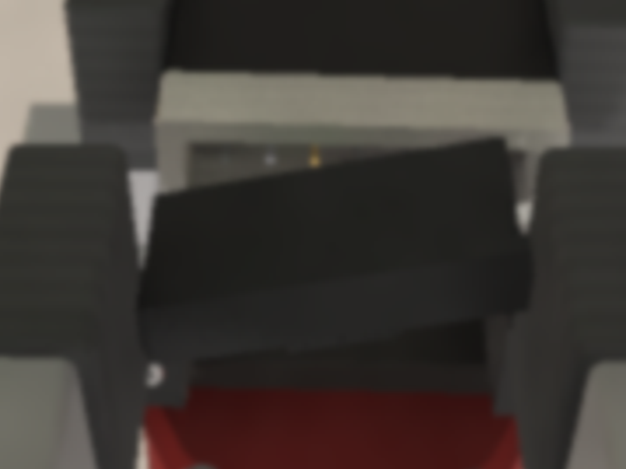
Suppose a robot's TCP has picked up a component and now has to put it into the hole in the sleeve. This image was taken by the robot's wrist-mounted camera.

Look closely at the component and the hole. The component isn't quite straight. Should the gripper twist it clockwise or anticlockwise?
clockwise
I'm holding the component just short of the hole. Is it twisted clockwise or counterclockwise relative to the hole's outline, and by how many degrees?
Counterclockwise, 15.0 degrees.
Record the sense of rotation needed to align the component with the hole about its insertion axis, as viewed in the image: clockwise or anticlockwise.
clockwise
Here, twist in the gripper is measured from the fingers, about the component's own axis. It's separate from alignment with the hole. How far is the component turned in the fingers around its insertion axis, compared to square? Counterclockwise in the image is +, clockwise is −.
13.6°
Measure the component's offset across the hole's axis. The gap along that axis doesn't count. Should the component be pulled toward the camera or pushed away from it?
pushed
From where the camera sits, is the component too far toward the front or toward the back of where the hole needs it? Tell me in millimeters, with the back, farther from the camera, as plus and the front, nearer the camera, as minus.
-1.0 mm
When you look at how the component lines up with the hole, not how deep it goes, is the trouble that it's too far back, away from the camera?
No
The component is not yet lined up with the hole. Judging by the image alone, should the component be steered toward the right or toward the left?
Toward the right
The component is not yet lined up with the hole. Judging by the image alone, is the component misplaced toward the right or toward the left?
Toward the left
